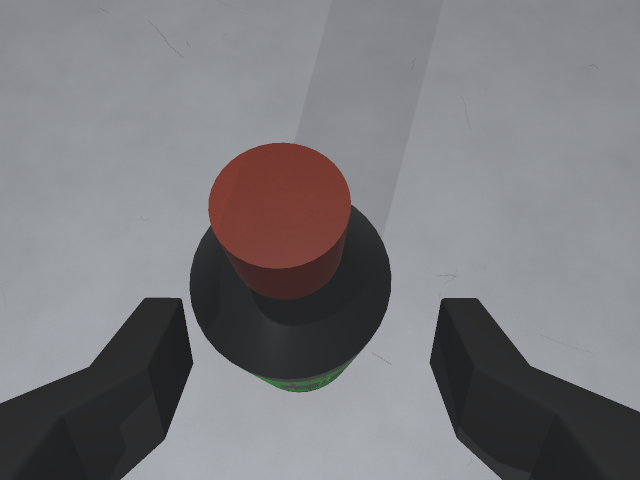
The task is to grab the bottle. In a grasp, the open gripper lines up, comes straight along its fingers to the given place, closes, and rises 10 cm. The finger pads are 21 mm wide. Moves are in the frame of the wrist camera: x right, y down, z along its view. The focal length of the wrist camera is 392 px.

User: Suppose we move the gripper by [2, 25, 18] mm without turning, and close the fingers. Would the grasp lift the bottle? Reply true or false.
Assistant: false
